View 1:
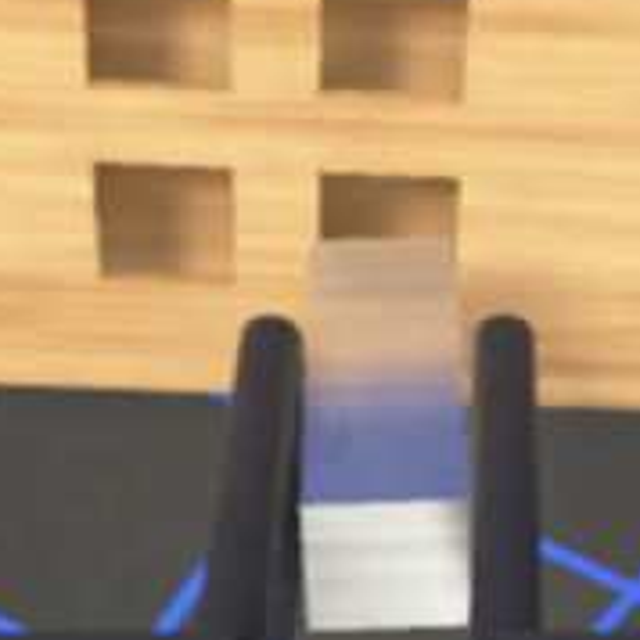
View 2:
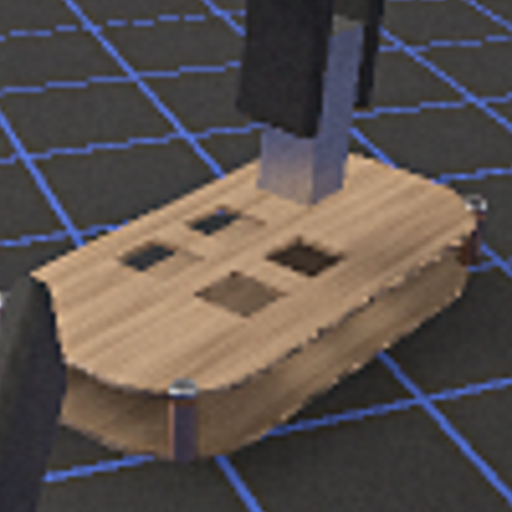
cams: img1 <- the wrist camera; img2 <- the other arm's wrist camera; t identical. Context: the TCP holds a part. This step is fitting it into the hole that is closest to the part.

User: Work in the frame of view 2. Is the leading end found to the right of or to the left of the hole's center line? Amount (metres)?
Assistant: Left, 0.002 m

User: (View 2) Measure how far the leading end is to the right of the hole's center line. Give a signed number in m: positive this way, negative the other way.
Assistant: -0.002

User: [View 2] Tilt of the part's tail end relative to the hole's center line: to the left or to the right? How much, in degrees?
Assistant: Right, 3°

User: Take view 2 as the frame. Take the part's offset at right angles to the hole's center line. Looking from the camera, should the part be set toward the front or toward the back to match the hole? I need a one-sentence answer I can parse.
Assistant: It should be set toward the front.

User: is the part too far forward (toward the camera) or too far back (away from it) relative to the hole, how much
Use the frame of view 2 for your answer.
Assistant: too far back, 1 mm
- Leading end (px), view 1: (383, 297)
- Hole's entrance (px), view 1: (387, 234)
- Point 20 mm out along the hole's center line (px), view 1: (378, 358)
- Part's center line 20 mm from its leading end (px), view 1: (386, 442)
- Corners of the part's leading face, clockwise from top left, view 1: (309, 240), (453, 236), (454, 351), (315, 356)
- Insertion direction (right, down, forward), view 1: [0.00, -0.55, 0.83]
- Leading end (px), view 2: (300, 188)
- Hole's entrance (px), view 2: (305, 256)
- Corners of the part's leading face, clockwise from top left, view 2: (256, 188), (291, 170), (343, 189), (308, 207)
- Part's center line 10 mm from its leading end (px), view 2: (305, 142)
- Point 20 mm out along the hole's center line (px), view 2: (311, 165)
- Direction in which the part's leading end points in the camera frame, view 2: [-0.14, 0.89, 0.44]
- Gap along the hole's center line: 0.014 m
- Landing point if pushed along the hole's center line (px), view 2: (296, 251)
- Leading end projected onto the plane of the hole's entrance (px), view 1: (389, 212)
